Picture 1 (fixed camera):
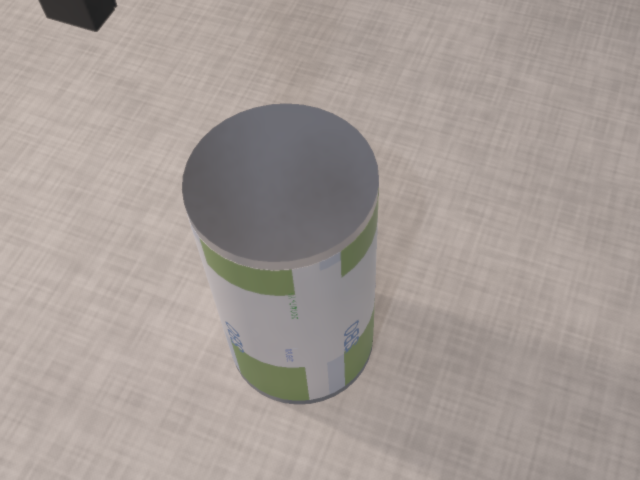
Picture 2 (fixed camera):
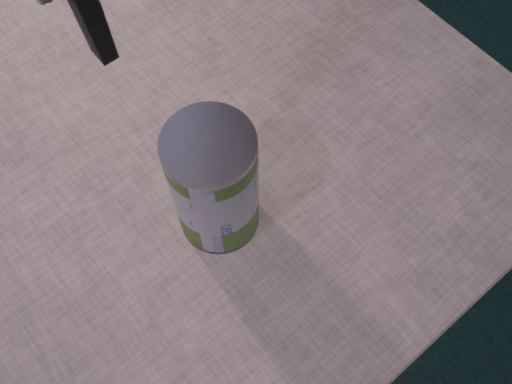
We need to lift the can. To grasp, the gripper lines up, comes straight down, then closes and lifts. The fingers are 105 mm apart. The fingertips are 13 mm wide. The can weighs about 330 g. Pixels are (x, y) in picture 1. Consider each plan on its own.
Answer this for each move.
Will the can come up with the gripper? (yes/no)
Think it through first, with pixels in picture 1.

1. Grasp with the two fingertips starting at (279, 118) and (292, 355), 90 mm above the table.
Way in: clear.
The fingers overlap it by 32 mm from their tips.
Width at the pads: 65 mm
Once gripped, the pads press on it head-on.
Weight: about 330 g
Center of mass: (292, 269), 1 mm horizontally from the middle of where it's gripped
The pads can hold that.
Answer: yes

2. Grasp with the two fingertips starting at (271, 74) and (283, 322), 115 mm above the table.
Way in: clear.
The fingers overlap it by 7 mm from their tips.
Width at the pads: 65 mm
Once gripped, the pads press on it head-on.
Weight: about 330 g
Center of mass: (292, 269), 2 mm horizontally from the middle of where it's gripped
The pads can hold that.
Answer: yes

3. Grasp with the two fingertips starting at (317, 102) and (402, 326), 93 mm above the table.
Way in: clear.
The fingers overlap it by 29 mm from their tips.
They meet a corner or a slope.
That's too steep for friction to hold.
Answer: no

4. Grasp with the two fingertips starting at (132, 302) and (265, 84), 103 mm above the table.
Way in: clear.
The fingers overlap it by 19 mm from their tips.
They meet a corner or a slope.
That's too steep for friction to hold.
Answer: no

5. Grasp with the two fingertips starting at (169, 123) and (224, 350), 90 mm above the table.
Way in: clear.
The fingers overlap it by 32 mm from their tips.
They only catch its edge, so the first finger pushes it aside.
Answer: no

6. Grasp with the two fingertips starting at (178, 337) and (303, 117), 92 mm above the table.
Way in: clear.
The fingers overlap it by 30 mm from their tips.
Width at the pads: 62 mm
Once gripped, the pads press on it about 15° from head-on.
Weight: about 330 g
Center of mass: (292, 269), 16 mm horizontally from the middle of where it's gripped
The pads can hold that.
Answer: yes

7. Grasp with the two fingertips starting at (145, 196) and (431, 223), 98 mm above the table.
Way in: clear.
The fingers overlap it by 24 mm from their tips.
Width at the pads: 65 mm
Once gripped, the pads press on it head-on.
Weight: about 330 g
Center of mass: (292, 269), 4 mm horizontally from the middle of where it's gripped
The pads can hold that.
Answer: yes

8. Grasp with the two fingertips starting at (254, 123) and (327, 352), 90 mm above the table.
Way in: clear.
The fingers overlap it by 32 mm from their tips.
Width at the pads: 65 mm
Once gripped, the pads press on it head-on.
Weight: about 330 g
Center of mass: (292, 269), 0 mm horizontally from the middle of where it's gripped
The pads can hold that.
Answer: yes
